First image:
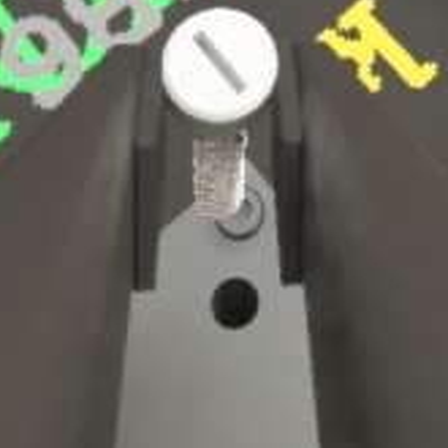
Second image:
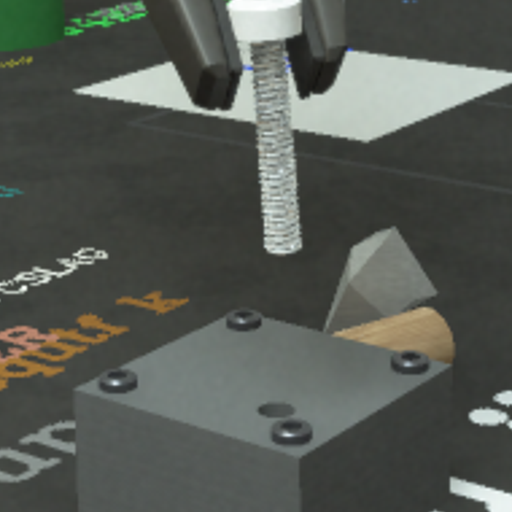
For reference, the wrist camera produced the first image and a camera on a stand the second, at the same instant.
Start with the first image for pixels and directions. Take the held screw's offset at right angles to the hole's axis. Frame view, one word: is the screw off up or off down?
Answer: up

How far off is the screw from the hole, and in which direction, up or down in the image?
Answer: 5 mm up

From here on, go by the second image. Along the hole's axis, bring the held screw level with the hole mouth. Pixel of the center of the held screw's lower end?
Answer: (284, 421)

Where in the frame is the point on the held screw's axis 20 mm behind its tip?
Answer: (274, 131)

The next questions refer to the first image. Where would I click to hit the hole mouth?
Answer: (235, 303)

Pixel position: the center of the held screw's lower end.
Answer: (218, 194)

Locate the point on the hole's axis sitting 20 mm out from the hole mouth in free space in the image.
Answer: (224, 262)

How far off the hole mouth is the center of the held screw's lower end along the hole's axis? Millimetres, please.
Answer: 31 mm

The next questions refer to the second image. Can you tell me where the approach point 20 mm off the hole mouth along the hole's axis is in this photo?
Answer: (275, 299)

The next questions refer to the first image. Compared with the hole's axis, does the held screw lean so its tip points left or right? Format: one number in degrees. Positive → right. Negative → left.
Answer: -4

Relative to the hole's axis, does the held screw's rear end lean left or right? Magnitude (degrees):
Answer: 4° right

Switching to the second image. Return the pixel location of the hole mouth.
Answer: (276, 410)

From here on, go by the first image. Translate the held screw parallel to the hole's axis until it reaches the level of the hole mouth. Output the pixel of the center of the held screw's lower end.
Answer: (235, 263)

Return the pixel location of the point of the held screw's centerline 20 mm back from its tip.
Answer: (219, 137)

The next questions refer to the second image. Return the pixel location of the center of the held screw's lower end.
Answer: (283, 248)
